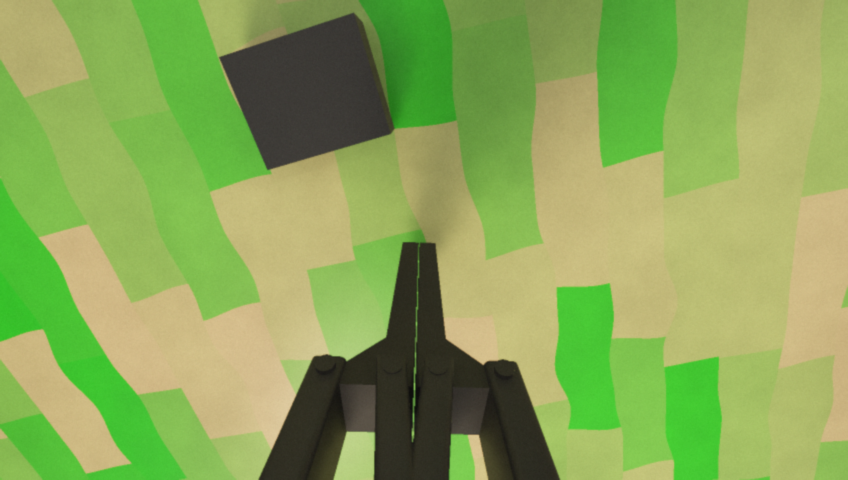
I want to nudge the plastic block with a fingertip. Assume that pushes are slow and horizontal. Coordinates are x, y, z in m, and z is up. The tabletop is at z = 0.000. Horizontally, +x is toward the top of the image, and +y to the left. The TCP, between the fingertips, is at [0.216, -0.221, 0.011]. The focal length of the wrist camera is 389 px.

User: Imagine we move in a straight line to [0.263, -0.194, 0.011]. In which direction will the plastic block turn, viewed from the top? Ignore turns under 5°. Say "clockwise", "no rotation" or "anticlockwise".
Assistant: no rotation

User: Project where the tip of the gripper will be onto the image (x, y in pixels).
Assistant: [330, 125]

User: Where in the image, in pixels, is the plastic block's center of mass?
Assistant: [315, 96]

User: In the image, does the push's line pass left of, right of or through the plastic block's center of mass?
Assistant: Through it

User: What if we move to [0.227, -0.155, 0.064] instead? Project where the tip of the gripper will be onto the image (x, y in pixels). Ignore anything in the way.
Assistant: [109, 320]

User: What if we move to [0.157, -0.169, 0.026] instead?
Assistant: [278, 424]
